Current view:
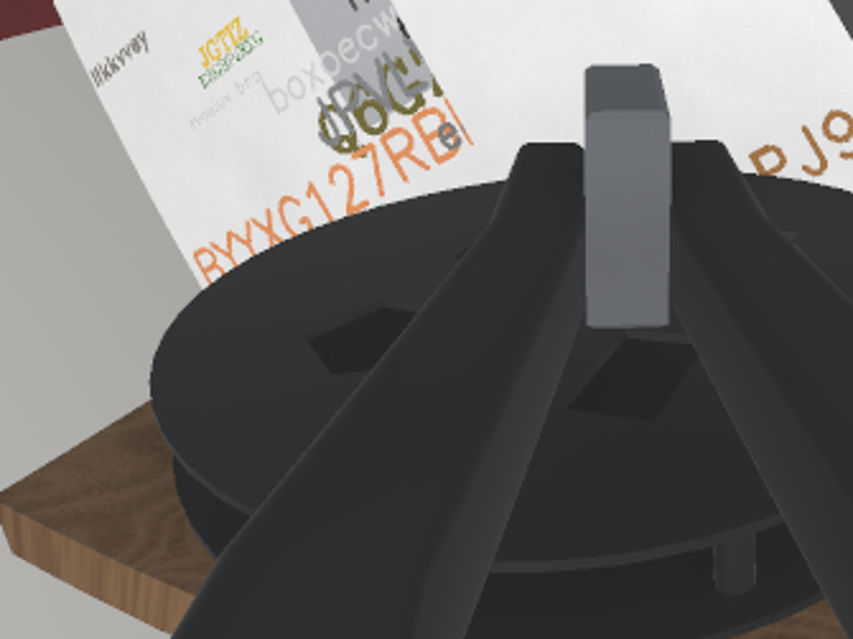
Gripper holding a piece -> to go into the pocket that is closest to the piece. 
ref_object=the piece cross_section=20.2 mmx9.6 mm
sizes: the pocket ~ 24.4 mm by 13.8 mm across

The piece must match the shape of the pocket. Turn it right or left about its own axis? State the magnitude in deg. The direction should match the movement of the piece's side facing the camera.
left, 24°
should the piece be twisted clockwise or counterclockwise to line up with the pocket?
clockwise
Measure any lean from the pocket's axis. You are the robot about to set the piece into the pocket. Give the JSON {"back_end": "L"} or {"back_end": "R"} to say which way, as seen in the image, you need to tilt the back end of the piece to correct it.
{"back_end": "L"}
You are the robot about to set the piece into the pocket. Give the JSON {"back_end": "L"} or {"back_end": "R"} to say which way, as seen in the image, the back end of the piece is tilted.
{"back_end": "R"}
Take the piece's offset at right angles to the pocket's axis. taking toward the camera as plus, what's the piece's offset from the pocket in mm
+9.2 mm
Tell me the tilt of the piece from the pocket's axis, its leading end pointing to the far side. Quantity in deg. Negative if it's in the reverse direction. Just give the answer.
4
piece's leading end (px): (624, 291)
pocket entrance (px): (638, 371)
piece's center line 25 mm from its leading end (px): (624, 107)
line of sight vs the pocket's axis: 61°
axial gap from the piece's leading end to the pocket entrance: 17.0 mm
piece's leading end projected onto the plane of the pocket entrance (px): (634, 404)
